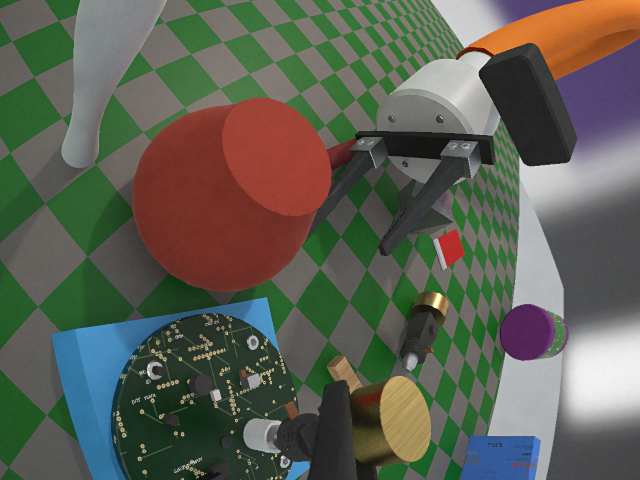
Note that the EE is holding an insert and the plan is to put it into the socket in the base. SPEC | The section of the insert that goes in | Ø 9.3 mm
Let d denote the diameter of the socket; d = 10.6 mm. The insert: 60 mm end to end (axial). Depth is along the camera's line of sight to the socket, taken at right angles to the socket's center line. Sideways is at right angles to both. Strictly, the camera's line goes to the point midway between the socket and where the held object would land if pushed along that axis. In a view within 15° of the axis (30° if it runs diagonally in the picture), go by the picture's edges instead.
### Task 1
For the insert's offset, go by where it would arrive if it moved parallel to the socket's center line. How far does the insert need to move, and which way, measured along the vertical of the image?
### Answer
1.6 mm toward the top
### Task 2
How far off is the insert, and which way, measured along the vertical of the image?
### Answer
1.6 mm toward the bottom
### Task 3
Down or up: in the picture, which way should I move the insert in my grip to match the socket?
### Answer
up
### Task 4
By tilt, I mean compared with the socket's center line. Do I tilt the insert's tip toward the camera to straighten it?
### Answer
Yes.
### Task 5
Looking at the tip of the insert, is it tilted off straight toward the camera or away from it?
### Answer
Away
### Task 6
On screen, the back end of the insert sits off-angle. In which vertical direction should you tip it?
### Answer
Down
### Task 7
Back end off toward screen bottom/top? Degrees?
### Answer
Toward screen top, 9°
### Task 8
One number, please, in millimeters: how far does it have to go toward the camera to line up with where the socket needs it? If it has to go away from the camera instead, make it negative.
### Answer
-1.5 mm
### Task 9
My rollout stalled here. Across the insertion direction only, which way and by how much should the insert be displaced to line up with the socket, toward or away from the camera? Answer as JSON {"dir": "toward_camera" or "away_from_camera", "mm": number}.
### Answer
{"dir": "away_from_camera", "mm": 1.5}
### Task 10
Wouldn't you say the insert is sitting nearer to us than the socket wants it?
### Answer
Yes
